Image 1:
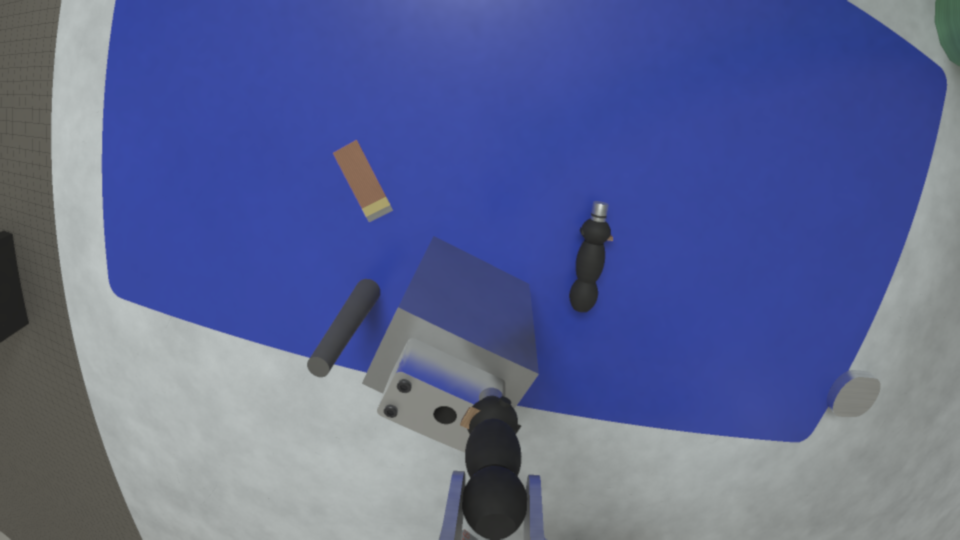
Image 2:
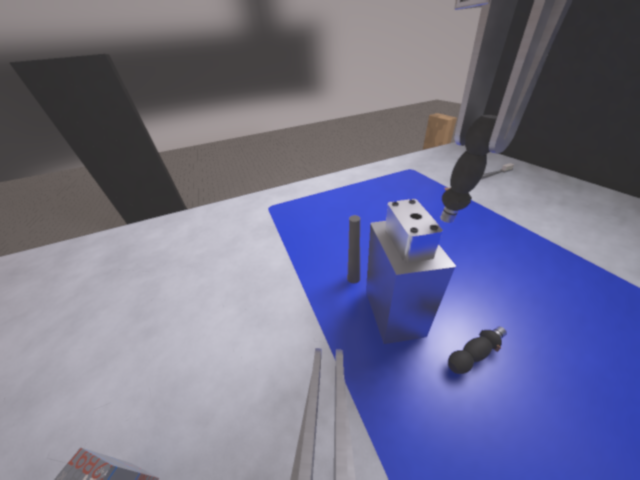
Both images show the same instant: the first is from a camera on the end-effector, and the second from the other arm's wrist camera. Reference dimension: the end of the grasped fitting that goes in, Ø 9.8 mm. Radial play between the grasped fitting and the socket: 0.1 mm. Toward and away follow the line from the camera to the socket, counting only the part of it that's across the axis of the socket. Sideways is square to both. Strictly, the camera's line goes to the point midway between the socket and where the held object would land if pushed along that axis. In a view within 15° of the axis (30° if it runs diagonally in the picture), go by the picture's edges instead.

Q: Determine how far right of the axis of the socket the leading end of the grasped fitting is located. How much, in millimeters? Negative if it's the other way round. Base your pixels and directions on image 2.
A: 22.1
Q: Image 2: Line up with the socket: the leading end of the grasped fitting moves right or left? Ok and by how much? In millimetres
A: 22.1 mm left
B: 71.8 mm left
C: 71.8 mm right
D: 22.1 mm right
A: A
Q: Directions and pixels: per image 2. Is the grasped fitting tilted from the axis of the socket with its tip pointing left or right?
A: Left
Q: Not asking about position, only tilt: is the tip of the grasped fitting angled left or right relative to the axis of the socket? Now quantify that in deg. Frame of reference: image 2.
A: Left, 5.5°
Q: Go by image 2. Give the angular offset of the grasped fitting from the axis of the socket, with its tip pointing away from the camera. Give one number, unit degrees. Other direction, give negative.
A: -4.0
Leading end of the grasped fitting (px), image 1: (491, 397)
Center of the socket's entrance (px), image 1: (445, 415)
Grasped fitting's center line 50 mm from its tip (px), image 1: (493, 478)
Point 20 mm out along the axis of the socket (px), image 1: (439, 447)
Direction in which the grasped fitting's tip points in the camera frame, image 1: [0.00, -0.25, 0.97]
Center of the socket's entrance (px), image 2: (416, 216)
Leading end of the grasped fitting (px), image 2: (446, 219)
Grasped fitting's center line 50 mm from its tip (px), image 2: (475, 153)
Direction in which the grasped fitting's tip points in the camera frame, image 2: [-0.04, 0.79, 0.62]
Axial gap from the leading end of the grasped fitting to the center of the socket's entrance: 1.7 mm
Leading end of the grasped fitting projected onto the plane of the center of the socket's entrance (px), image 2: (446, 221)
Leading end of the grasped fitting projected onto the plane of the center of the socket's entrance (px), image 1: (491, 395)
